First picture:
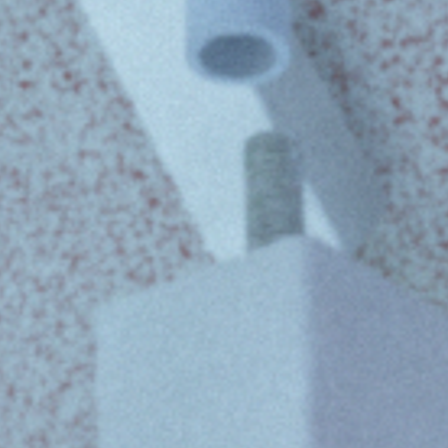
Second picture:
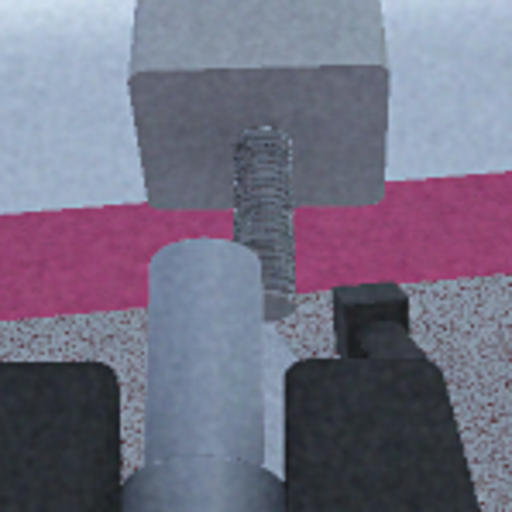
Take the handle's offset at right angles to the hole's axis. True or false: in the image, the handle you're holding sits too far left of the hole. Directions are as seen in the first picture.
False

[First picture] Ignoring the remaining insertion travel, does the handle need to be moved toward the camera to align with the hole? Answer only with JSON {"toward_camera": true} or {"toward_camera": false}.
{"toward_camera": true}

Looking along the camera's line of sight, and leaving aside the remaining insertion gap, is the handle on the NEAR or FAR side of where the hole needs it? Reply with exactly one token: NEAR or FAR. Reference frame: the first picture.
FAR
